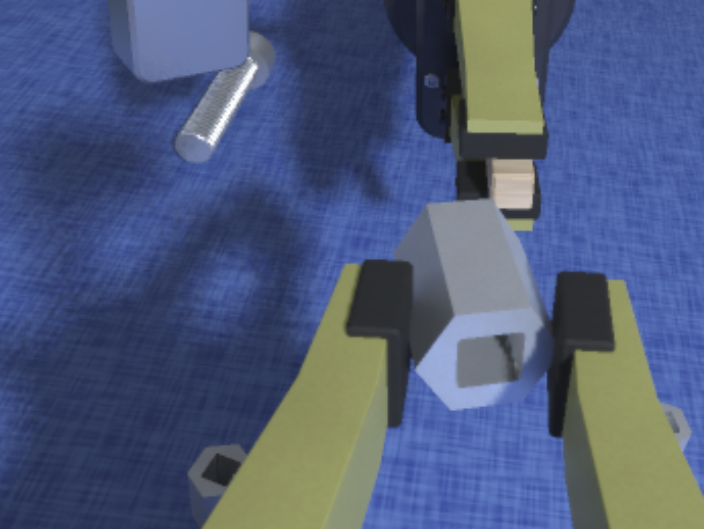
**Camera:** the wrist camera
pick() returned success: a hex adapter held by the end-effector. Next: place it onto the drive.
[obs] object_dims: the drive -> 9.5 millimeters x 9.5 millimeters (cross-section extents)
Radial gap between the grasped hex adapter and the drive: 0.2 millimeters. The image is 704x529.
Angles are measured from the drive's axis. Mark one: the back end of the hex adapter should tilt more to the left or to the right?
left
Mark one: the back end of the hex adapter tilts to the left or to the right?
right
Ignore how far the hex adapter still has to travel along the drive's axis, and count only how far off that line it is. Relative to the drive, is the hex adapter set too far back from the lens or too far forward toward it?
Too far forward toward the lens, 18 mm.
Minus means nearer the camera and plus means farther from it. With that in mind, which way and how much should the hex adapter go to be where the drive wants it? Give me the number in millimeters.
+18 mm
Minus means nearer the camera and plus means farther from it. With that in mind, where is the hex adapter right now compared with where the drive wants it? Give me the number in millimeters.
-18 mm
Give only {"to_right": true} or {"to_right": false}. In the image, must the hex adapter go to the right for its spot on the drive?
{"to_right": true}
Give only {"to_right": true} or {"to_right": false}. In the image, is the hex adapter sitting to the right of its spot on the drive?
{"to_right": false}
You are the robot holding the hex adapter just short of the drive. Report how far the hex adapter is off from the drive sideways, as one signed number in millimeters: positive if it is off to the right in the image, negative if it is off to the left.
-11 mm
